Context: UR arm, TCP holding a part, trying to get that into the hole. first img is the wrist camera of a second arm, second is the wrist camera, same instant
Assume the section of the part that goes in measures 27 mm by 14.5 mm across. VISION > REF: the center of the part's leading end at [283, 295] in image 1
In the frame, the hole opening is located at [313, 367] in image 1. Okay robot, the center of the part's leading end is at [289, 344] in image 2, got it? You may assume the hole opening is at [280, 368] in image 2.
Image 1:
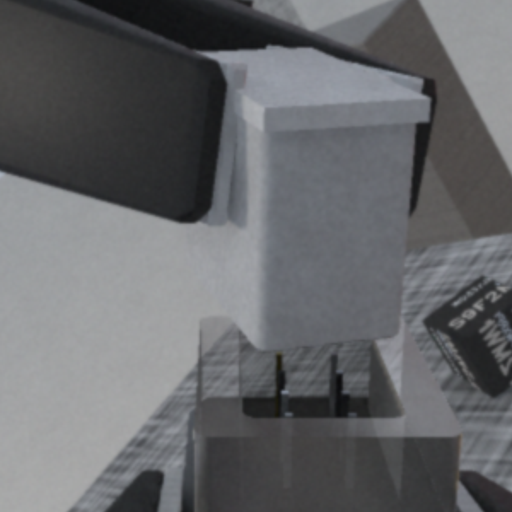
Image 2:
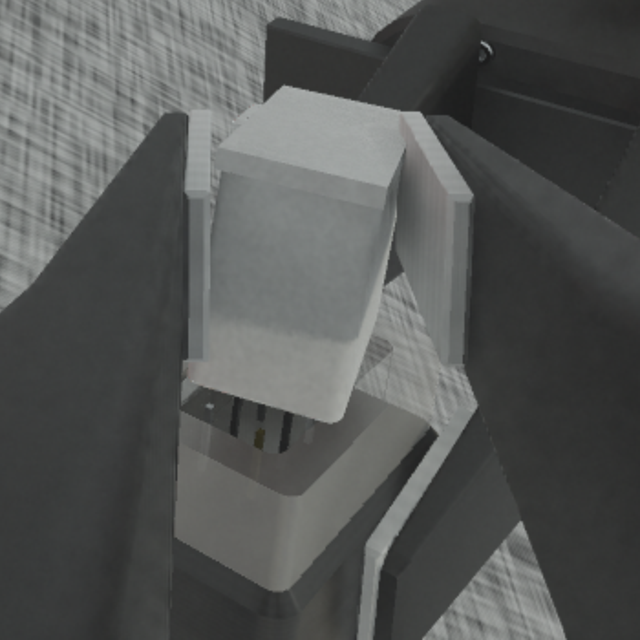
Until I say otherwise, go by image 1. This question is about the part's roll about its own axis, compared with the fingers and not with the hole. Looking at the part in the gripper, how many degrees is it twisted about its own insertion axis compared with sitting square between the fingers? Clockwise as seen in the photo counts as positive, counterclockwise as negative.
15°
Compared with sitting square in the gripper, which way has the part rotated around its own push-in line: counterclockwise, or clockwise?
It has rotated clockwise, by 15 degrees.
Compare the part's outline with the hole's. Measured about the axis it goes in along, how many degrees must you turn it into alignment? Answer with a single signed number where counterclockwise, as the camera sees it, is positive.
-17 degrees
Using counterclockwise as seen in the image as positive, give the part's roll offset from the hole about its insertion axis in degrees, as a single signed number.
17
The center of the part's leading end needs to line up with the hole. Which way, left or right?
right
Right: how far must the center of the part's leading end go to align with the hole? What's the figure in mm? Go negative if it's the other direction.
3.2
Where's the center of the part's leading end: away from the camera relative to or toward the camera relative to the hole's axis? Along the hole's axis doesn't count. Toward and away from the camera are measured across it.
away
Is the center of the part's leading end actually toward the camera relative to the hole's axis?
no
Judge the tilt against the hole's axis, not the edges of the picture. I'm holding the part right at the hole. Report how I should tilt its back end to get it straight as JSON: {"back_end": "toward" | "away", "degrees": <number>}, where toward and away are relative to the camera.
{"back_end": "away", "degrees": 5}
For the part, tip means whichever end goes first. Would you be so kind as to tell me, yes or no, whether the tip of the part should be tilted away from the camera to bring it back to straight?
No
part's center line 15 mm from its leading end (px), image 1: [288, 151]
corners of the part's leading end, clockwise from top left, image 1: [182, 260], [303, 249], [404, 337], [258, 355]
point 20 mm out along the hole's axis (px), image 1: [319, 168]
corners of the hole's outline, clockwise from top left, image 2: [149, 394], [283, 297], [397, 345], [277, 458]
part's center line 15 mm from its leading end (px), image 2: [315, 202]
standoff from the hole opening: 6.1 mm
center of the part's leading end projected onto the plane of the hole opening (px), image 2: [281, 398]
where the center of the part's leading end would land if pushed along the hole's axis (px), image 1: [282, 352]
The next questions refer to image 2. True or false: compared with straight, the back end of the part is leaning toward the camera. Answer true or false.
false
